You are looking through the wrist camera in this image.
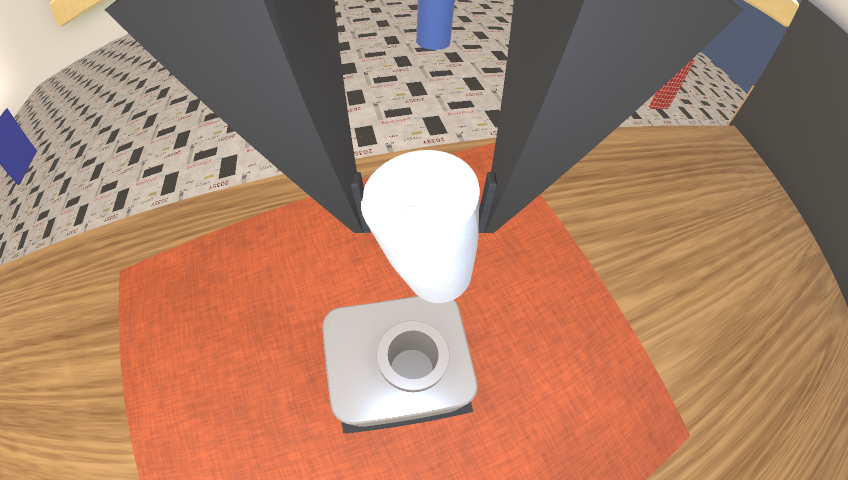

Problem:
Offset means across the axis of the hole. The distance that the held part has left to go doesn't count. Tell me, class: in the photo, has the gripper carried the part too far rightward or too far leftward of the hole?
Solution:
It has carried it too far rightward.
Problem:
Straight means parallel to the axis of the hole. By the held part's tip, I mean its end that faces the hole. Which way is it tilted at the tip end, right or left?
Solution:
right
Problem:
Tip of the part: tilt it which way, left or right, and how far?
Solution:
12° to the left
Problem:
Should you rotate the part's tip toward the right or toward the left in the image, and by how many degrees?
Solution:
Toward the left, 12°
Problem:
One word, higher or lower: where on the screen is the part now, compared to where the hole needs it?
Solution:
higher
